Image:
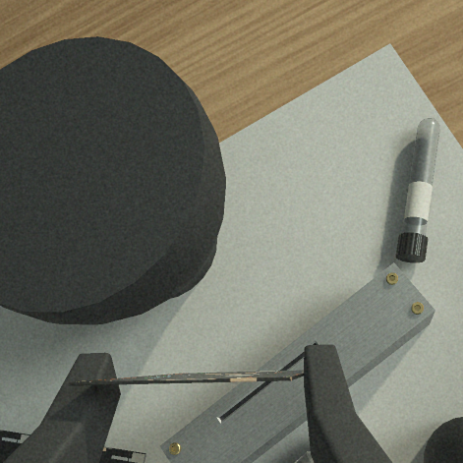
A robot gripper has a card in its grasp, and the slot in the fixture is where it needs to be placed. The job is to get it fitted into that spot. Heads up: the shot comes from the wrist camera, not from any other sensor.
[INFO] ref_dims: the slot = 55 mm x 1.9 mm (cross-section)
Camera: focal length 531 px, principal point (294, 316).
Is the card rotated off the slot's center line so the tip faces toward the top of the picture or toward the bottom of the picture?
up
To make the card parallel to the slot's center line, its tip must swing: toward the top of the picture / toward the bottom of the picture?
down
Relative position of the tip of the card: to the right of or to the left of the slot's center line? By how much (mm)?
left, 2.1 mm
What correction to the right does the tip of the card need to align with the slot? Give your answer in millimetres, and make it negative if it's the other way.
2.1
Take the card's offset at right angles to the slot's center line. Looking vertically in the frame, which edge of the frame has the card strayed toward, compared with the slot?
The top edge
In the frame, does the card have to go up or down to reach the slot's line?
It has to go down in the frame.
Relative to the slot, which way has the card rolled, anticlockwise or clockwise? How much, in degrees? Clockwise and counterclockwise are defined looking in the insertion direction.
clockwise, 36 deg
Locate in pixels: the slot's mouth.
(267, 381)
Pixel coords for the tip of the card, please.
(246, 372)
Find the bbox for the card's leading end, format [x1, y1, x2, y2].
[183, 369, 310, 375]
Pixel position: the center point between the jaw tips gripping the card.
(210, 371)
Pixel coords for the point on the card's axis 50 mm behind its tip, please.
(214, 376)
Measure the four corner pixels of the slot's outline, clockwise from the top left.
(219, 417), (314, 343), (316, 346), (221, 420)
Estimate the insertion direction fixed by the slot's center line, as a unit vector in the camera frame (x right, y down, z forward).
[0.17, 0.19, 0.97]
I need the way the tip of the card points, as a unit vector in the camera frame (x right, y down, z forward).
[0.10, 0.08, 0.99]
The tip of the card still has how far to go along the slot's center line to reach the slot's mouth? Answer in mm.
Hard to tell from nearly end-on: roughly 21 to 46 mm. A side view would help.
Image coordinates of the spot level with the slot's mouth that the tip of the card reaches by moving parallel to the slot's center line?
(263, 378)
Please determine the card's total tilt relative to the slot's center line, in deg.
8 deg
